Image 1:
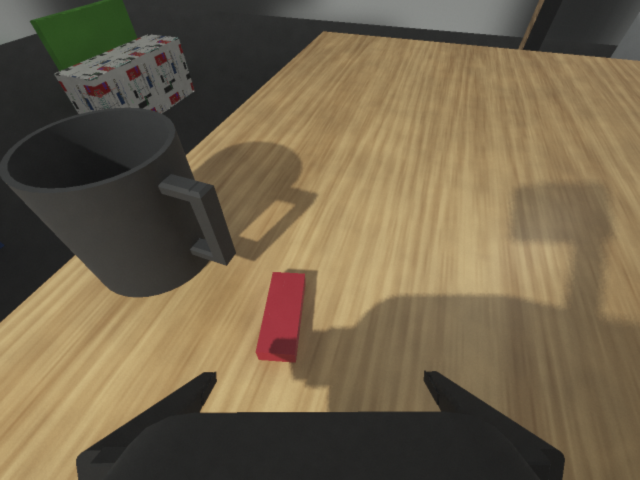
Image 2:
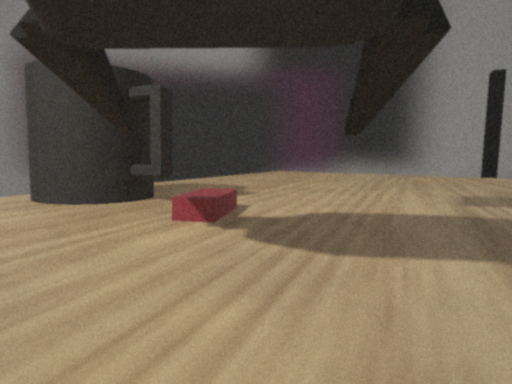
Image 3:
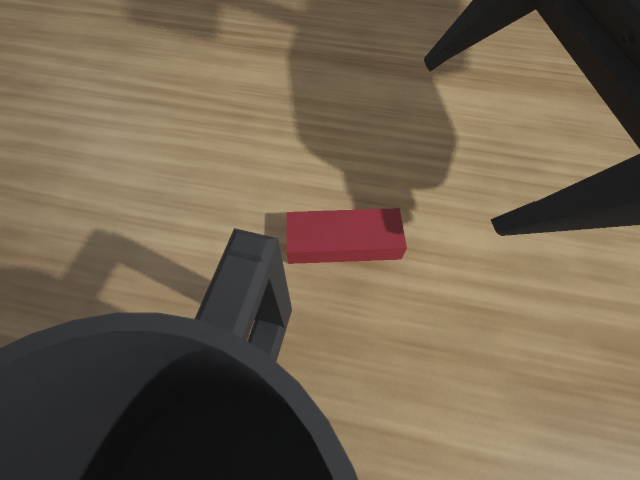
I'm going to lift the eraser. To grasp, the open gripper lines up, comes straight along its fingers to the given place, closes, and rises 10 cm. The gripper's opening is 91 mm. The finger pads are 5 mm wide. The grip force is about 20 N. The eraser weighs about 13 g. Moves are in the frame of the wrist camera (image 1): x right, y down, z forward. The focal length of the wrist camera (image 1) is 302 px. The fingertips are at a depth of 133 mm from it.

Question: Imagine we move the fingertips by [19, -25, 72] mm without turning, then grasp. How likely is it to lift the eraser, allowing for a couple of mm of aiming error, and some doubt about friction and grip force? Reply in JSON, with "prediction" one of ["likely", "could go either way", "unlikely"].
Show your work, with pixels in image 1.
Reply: Open fingertips: [280, 291] and [414, 290]
Their height above the table: 8 mm
Way in: a finger hits the eraser at [278, 298].
Answer: {"prediction": "unlikely"}
